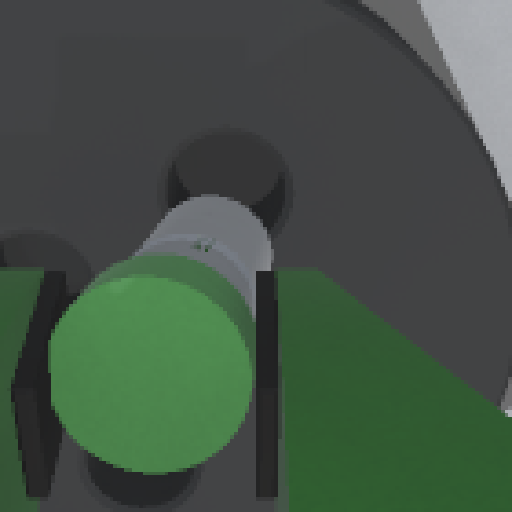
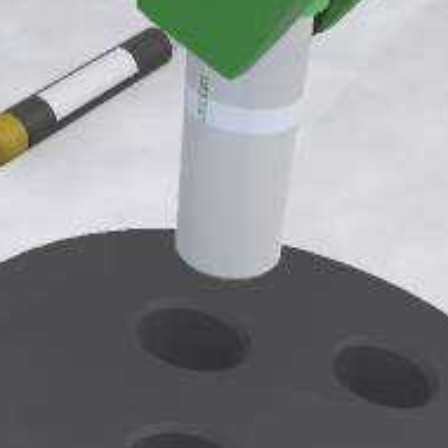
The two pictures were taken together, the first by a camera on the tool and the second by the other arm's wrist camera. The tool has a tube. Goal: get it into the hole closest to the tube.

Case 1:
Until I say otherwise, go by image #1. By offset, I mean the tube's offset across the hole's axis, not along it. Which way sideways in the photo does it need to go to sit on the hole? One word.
right

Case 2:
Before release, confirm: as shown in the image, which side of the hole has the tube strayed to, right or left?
Left

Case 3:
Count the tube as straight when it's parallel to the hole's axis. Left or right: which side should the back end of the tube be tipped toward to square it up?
Right

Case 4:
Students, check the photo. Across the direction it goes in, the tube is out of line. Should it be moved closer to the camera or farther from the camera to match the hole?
Closer

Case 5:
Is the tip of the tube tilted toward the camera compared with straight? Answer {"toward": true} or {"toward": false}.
{"toward": false}

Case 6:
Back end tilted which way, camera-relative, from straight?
Toward the camera.

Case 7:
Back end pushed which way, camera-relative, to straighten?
Away from the camera.
